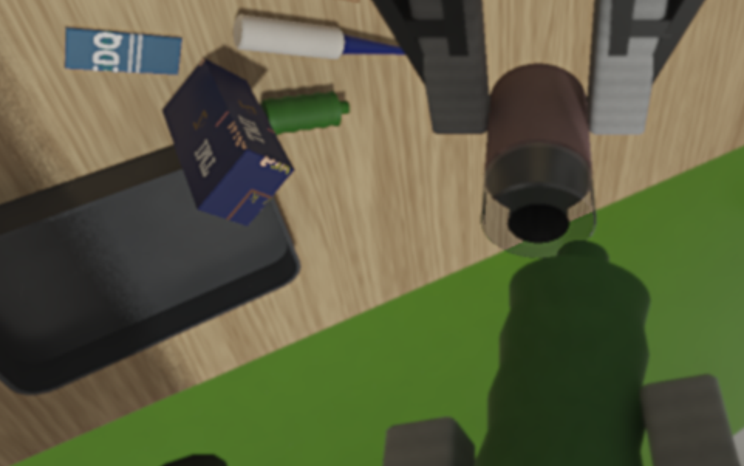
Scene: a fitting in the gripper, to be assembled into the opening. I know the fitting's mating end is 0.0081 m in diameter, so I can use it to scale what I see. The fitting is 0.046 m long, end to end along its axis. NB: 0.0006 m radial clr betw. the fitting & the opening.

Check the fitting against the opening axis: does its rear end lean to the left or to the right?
left
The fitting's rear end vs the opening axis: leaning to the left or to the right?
left
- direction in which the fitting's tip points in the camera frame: [0.13, -0.73, 0.67]
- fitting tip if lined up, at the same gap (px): (538, 237)
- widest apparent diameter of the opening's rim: 60 px
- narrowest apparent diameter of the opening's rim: 39 px
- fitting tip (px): (583, 255)
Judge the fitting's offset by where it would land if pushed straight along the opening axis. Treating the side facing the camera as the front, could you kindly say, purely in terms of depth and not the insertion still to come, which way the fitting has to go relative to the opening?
Toward the front
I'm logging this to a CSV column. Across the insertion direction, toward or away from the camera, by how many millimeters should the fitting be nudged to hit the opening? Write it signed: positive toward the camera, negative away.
5
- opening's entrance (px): (538, 224)
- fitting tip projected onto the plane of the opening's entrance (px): (582, 242)
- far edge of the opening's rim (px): (539, 242)
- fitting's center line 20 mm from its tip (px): (570, 377)
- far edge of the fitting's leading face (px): (583, 269)
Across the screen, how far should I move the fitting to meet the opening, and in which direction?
7 mm to the left
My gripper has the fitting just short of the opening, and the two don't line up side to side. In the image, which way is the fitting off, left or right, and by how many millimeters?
Right, 7 mm
